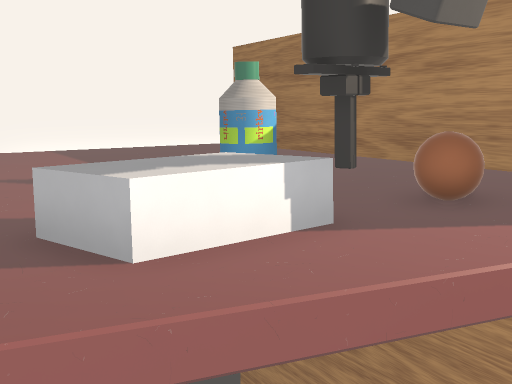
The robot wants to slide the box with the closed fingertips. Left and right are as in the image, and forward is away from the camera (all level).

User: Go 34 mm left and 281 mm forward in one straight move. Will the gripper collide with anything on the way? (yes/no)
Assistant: yes
